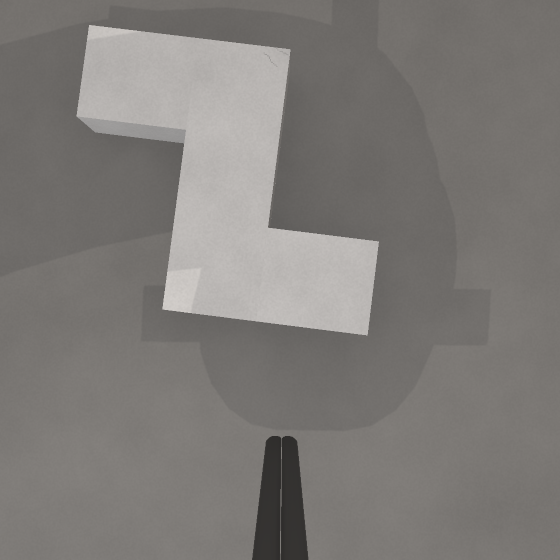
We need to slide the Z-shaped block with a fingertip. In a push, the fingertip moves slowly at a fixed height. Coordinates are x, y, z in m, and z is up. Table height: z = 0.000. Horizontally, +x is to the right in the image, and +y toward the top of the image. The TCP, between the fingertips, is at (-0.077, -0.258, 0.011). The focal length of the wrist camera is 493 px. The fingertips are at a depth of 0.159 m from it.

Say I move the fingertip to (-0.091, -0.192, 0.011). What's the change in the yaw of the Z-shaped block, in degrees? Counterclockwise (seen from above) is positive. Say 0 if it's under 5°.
0

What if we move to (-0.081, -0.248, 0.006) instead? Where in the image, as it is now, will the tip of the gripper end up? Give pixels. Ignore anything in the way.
(269, 408)
